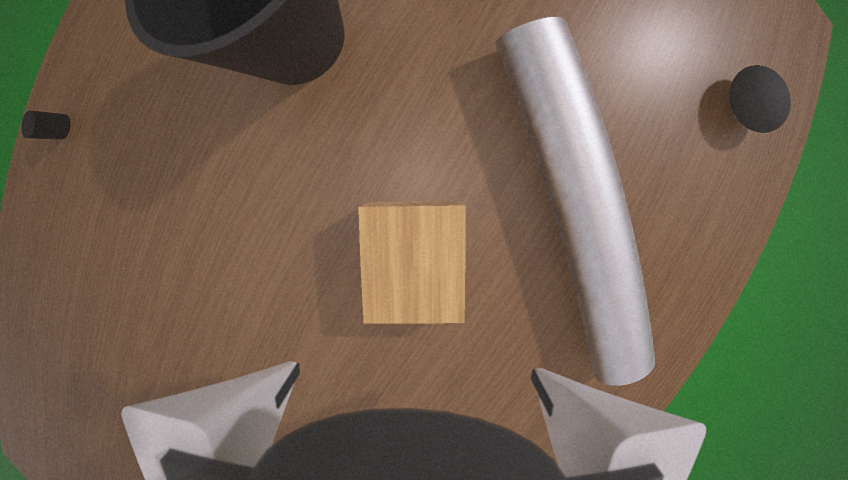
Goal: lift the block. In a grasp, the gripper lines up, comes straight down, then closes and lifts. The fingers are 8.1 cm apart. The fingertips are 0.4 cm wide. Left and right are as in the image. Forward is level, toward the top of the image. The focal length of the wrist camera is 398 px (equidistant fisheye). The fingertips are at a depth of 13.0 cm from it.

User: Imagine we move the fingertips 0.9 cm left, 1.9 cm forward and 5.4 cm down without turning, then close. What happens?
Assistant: It's held firmly, and lifts cleanly.

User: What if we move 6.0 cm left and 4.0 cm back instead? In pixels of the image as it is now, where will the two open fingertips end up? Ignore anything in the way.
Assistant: [184, 435] and [365, 463]

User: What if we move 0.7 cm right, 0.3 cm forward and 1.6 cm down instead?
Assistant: [329, 343] and [540, 347]
